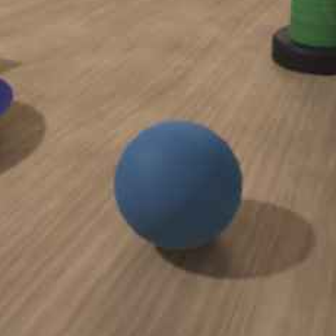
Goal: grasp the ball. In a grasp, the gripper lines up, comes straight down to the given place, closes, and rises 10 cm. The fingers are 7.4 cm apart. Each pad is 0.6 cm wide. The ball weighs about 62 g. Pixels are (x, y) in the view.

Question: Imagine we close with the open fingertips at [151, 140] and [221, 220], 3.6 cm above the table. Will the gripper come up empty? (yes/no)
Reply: no
